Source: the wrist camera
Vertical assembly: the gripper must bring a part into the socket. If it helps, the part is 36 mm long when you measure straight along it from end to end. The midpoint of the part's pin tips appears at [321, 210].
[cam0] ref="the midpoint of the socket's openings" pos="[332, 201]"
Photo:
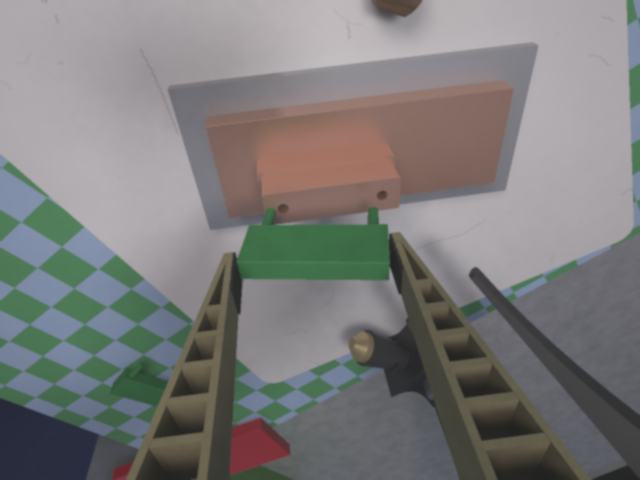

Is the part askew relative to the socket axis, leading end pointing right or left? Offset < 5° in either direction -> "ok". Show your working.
Leading end at [321, 210]
30 mm back along its center line: [314, 259]
If it were straight, that would be at [331, 258]
The difference has a component of 17.4 px left
At about 2.78 px/mm, that's 17.4 / 2.78 = 6.3 mm
Its rear end leans asin(6.3 / 30) = 12° that way, so its leading end points right
Answer: right
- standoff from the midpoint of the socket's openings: 4.9 mm
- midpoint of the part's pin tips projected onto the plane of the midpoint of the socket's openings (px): [320, 203]
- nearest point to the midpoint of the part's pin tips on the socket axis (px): [334, 208]
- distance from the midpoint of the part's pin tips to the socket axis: 5.4 mm
